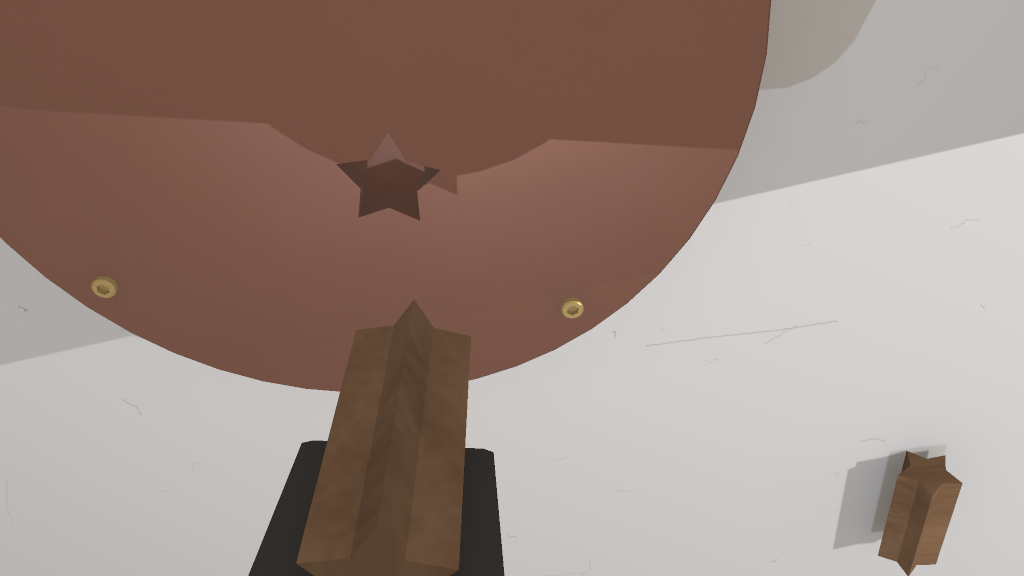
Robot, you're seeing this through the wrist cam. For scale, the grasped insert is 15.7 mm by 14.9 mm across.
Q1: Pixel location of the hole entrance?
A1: [388, 182]
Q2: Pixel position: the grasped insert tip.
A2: [413, 347]
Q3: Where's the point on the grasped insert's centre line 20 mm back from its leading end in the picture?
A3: [397, 453]
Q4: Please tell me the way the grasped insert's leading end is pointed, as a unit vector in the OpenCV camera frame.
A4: [-0.01, -0.56, 0.83]
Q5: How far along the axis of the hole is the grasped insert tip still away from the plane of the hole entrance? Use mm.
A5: 41.9 mm
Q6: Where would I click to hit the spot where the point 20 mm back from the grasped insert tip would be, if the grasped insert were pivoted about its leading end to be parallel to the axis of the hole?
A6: [401, 459]
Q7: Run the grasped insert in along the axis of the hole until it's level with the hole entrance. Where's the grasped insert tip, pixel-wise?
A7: [429, 194]
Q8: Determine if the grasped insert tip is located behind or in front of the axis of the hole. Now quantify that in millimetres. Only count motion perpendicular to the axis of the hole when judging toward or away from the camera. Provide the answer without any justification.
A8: 1.3 mm behind
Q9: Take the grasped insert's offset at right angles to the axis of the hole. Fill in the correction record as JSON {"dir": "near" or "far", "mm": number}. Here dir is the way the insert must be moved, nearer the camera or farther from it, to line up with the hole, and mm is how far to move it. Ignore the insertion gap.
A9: {"dir": "near", "mm": 1.3}
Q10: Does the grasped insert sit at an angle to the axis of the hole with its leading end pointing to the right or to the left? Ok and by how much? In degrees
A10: 2° right
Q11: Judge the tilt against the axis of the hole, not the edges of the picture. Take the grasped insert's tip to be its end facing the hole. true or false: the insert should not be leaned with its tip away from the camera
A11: true
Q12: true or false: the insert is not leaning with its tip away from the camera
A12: false
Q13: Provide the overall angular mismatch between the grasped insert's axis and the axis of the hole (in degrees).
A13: 3
